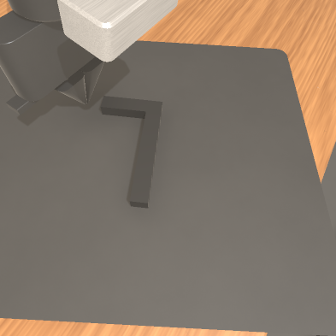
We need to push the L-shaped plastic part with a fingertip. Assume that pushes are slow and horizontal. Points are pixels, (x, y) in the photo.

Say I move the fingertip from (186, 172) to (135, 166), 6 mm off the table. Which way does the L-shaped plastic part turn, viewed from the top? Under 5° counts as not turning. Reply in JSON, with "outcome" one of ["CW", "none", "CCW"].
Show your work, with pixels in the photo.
In the photo, it goes mostly left.
The center of mass is at (140, 136).
The push's line passes below the center of mass.
Pushing left, below the center of mass, turns it clockwise.
Answer: {"outcome": "CW"}
